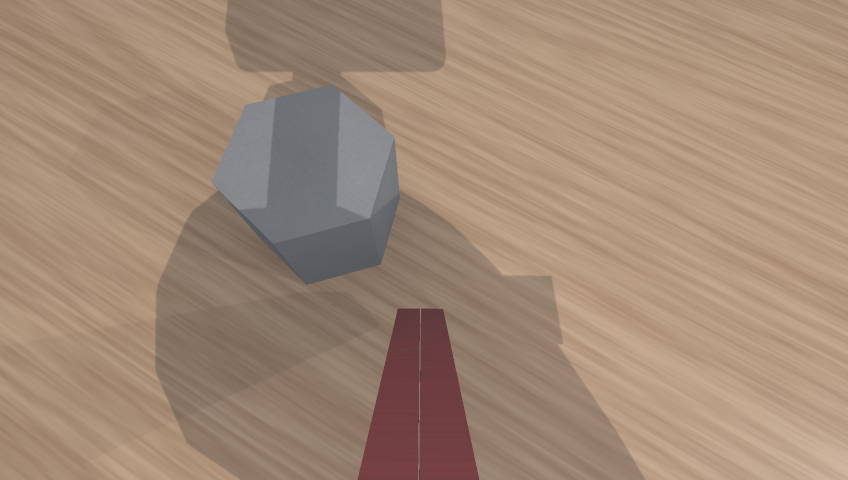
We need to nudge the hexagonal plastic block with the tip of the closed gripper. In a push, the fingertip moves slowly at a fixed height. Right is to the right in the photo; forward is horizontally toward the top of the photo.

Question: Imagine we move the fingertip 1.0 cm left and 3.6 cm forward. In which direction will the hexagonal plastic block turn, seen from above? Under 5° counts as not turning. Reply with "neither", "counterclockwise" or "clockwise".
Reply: counterclockwise

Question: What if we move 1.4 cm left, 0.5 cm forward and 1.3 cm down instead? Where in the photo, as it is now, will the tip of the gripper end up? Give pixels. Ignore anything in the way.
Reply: [371, 310]
